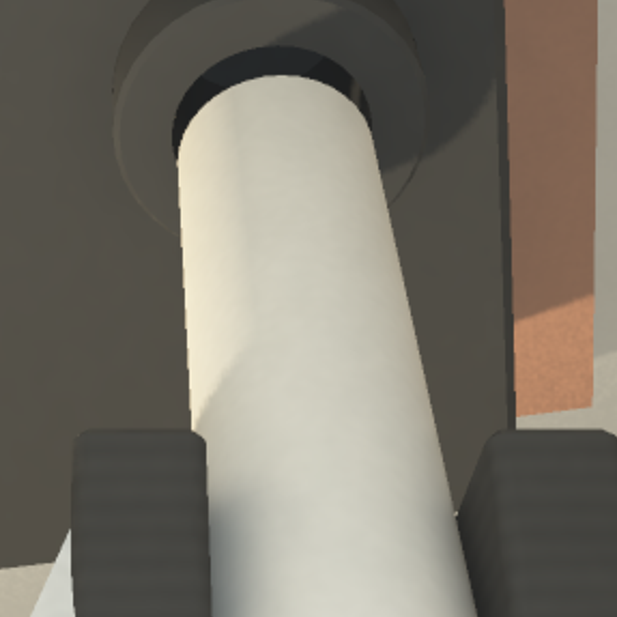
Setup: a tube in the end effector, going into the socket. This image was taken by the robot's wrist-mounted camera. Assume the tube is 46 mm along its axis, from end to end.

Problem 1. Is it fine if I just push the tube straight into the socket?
Yes. It's lined up and straight, so slide it straight in.
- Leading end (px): (275, 161)
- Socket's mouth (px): (271, 134)
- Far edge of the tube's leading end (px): (286, 239)
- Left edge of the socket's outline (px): (173, 149)
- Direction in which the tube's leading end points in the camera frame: [0.00, -0.65, 0.76]
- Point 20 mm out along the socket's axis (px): (299, 338)
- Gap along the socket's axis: 3.0 mm
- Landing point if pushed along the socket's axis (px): (271, 134)
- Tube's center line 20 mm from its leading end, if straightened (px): (304, 375)
